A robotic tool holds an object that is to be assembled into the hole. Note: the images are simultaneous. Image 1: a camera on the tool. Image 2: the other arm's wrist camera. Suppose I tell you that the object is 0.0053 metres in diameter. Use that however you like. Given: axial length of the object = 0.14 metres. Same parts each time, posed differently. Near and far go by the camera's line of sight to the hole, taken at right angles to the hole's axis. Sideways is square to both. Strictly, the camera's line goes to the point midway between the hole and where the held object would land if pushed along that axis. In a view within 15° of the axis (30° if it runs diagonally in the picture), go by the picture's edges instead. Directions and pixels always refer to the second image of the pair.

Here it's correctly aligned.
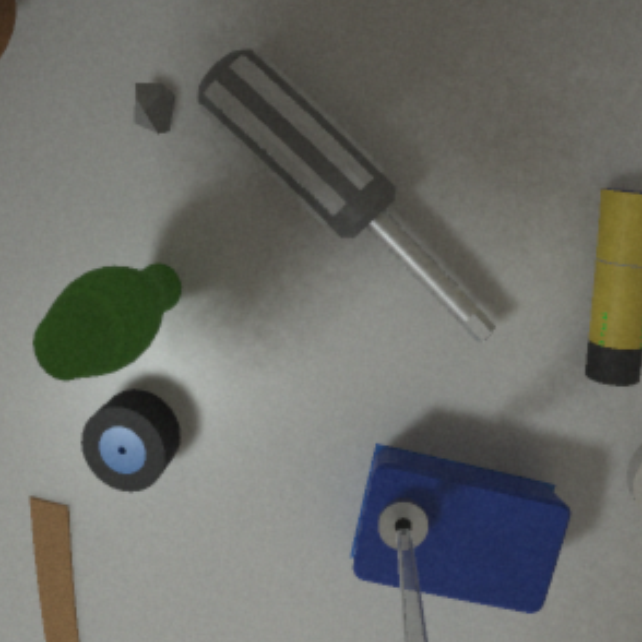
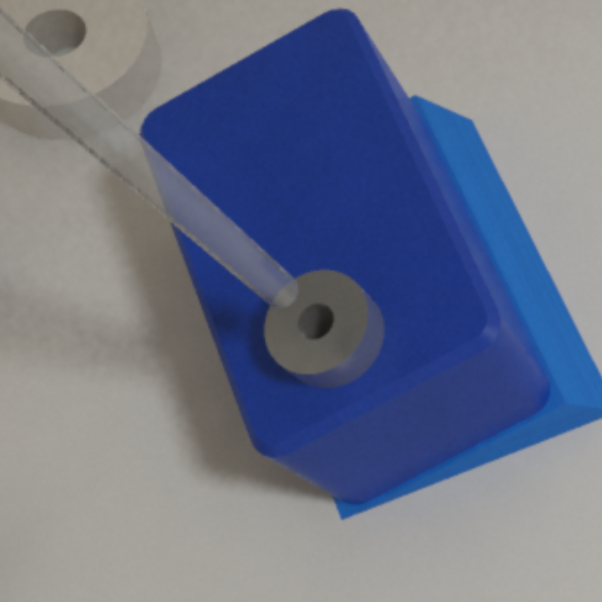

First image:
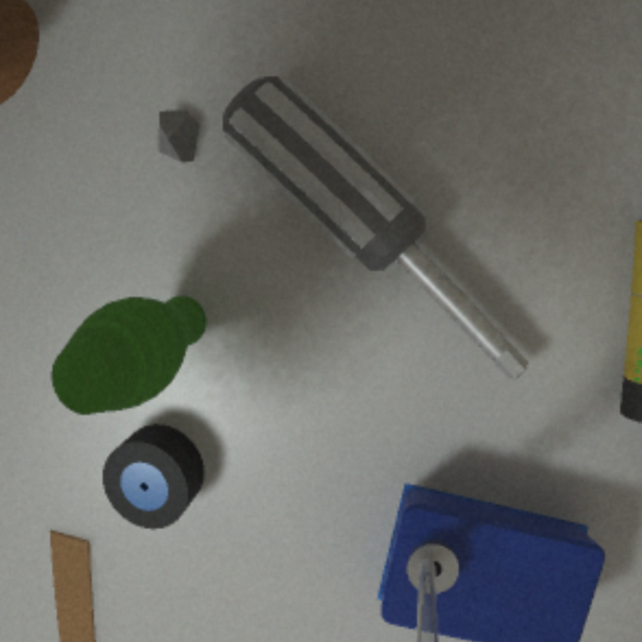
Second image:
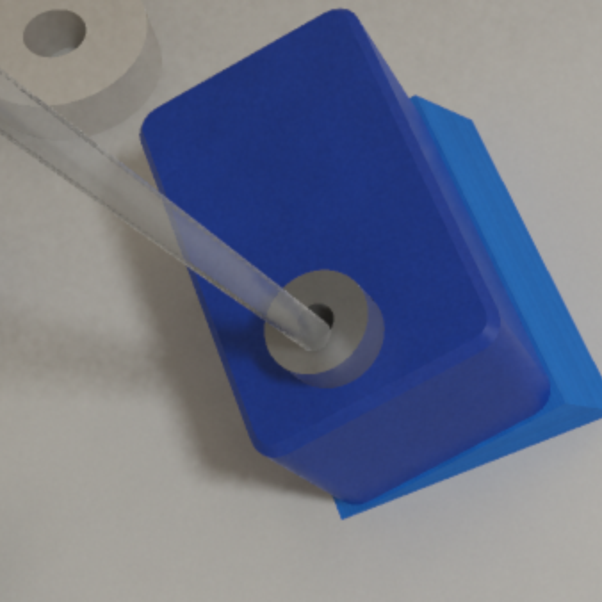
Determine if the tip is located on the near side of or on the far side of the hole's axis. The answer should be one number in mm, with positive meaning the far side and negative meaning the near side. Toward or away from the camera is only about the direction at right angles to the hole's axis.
-1.7

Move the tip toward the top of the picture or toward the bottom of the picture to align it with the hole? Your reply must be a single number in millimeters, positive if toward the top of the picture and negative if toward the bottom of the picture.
1.7

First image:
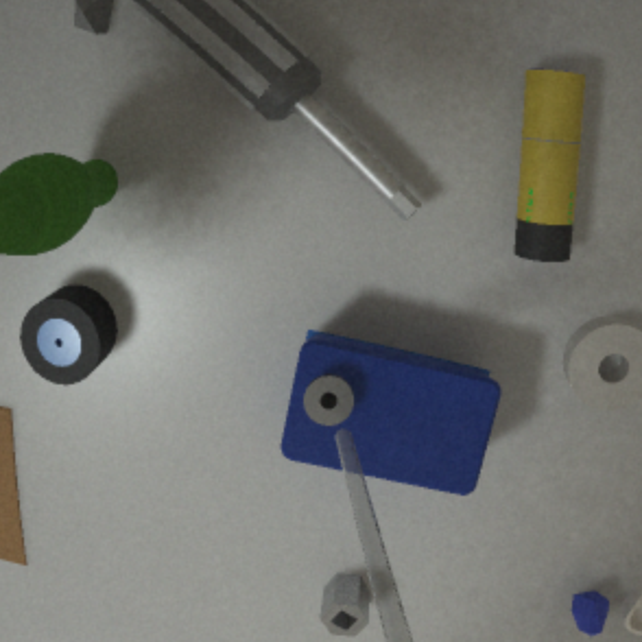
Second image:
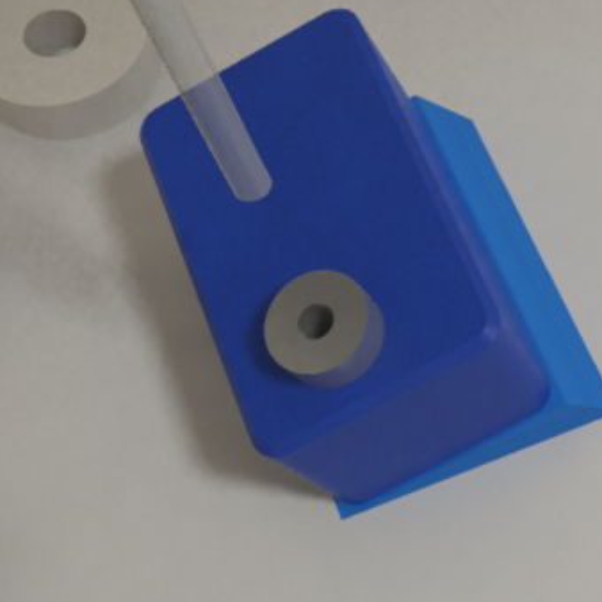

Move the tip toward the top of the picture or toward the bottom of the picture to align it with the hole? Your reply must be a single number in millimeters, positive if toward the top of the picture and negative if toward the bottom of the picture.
-8.0

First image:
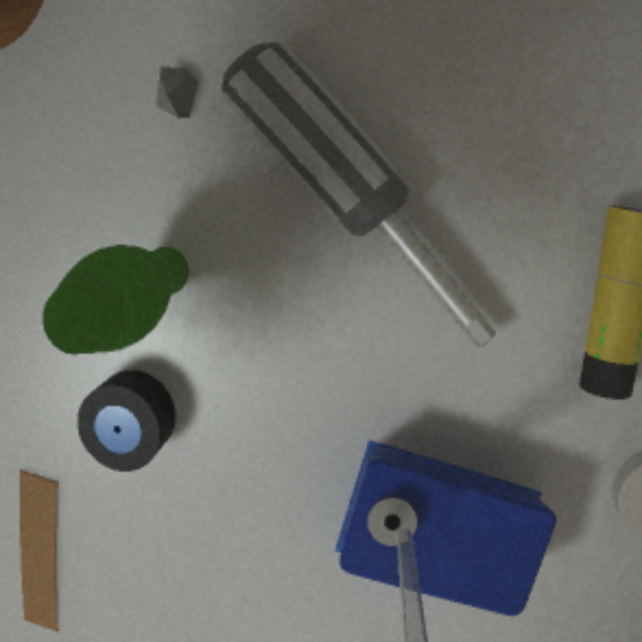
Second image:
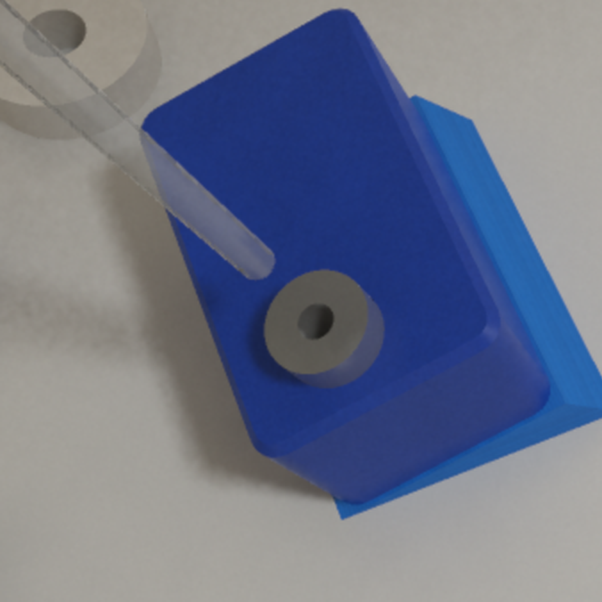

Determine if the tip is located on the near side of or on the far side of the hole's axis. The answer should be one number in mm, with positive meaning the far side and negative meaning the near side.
3.4

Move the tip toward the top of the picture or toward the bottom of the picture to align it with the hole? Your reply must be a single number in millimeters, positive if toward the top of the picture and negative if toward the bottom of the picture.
-0.8

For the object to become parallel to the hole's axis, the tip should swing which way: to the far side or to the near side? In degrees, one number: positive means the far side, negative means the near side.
-1
